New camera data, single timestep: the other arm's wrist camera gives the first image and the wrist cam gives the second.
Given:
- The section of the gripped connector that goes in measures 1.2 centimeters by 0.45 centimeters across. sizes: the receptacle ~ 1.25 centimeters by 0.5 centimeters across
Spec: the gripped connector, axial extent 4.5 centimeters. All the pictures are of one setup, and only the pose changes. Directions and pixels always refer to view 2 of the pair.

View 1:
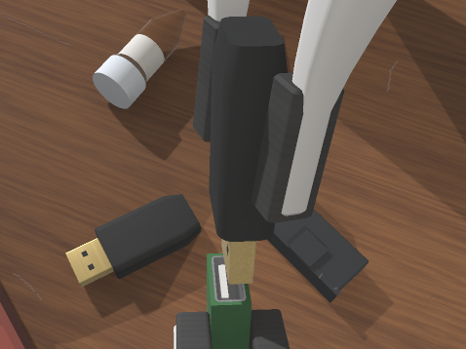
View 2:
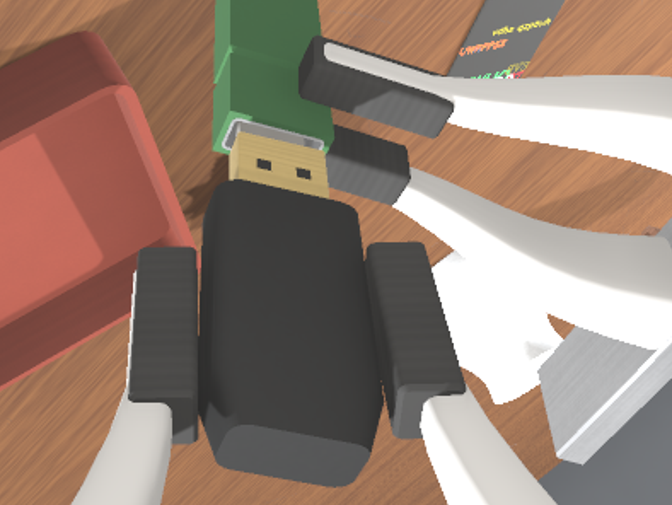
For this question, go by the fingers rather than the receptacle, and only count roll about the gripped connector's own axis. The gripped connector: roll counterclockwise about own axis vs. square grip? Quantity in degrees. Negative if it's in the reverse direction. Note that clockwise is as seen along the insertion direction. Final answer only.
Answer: -17

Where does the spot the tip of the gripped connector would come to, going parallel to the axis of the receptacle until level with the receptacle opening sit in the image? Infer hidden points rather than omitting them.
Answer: (276, 135)

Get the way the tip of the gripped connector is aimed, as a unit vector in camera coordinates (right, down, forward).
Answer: [0.01, -0.60, 0.80]

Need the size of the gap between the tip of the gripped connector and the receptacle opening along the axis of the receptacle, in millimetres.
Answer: 3.3

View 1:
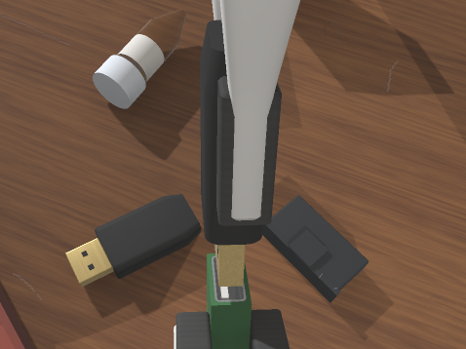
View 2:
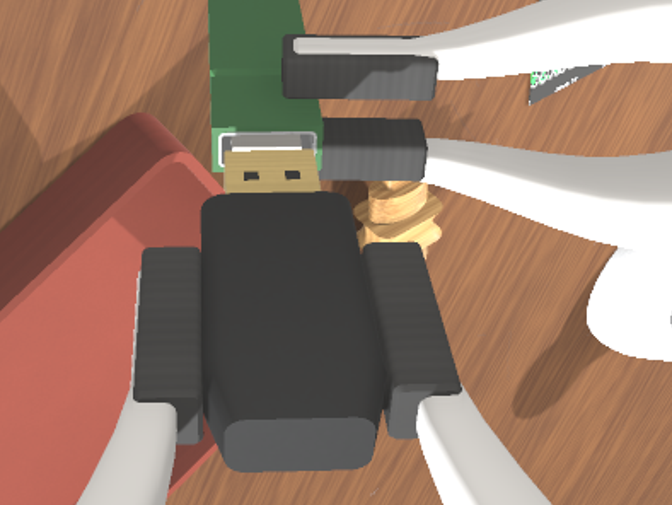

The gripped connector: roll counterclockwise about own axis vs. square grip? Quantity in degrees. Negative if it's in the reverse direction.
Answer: 0

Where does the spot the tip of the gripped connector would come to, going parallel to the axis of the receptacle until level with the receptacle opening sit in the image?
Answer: (267, 149)

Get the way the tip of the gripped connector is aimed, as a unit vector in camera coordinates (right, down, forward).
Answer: [-0.02, -0.53, 0.85]

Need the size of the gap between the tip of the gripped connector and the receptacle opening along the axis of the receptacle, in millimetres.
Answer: 3.0

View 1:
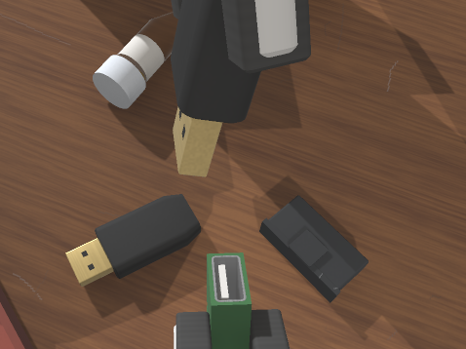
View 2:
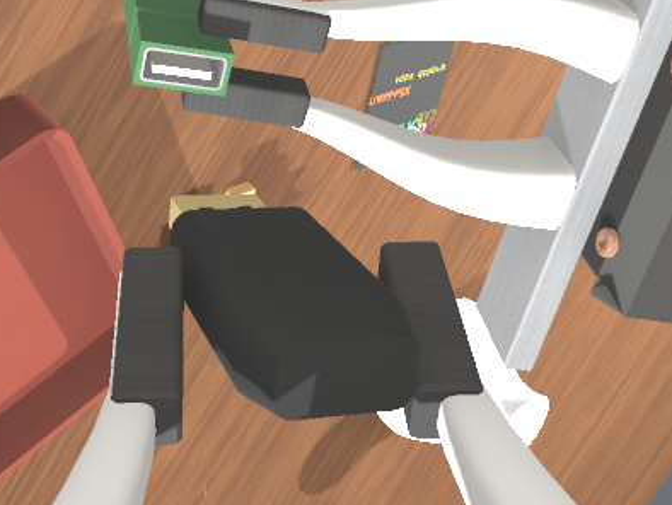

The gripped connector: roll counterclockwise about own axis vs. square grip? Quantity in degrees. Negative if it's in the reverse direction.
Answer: -6

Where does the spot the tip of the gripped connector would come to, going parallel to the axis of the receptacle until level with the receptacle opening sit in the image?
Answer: (190, 111)

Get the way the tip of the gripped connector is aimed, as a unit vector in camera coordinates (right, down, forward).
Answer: [-0.29, -0.22, 0.93]

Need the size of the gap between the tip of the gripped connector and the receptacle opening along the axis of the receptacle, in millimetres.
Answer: 29.4
